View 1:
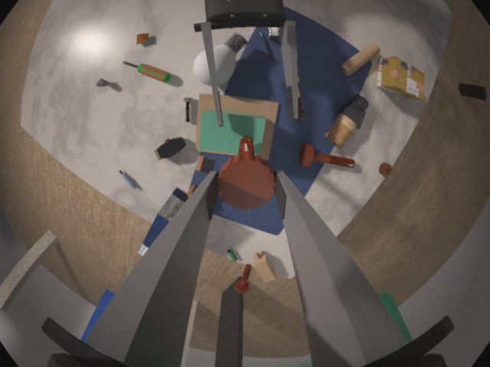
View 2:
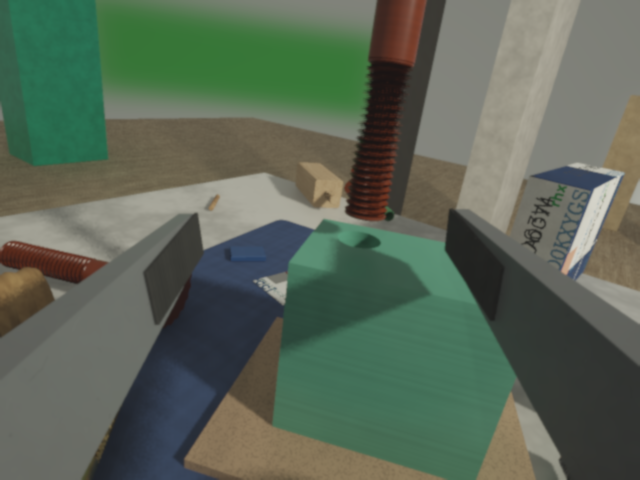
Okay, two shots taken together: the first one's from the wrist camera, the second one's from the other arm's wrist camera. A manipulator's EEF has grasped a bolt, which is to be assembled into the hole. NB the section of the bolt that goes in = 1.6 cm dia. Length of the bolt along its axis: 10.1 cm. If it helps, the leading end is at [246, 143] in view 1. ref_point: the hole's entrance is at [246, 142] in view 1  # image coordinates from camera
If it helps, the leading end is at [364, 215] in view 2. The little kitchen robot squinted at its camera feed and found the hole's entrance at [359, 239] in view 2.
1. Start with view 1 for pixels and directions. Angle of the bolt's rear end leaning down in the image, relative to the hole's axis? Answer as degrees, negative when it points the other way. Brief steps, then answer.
Leading end at [246, 143]
50 mm back along its center line: [246, 158]
If it were straight, that would be at [246, 155]
The difference has a component of 3.3 px down in the image
At about 1.06 px/mm, that's 3.3 / 1.06 = 3.1 mm
Its rear end leans asin(3.1 / 50) = 4° that way, so its leading end points up in the image
So: 4
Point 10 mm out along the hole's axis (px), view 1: [246, 144]
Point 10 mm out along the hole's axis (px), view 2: [363, 215]
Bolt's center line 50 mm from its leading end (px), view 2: [388, 72]
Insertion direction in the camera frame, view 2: [-0.12, 0.92, 0.38]
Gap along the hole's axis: 10.7 mm
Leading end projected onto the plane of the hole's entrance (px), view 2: [360, 241]
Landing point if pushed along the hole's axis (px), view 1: [246, 141]
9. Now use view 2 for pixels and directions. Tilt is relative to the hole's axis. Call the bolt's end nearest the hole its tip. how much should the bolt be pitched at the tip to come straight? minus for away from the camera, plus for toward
-4°
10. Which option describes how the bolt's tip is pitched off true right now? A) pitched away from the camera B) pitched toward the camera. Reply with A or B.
B
